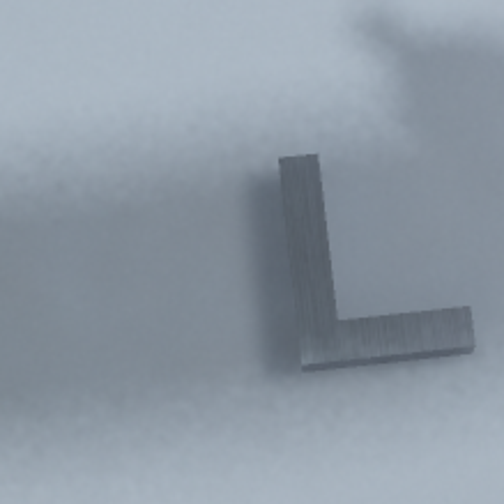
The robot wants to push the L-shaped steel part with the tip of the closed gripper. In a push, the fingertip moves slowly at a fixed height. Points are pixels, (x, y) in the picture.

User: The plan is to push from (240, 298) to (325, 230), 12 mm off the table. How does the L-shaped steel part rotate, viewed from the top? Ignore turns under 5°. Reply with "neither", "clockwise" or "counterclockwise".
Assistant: clockwise
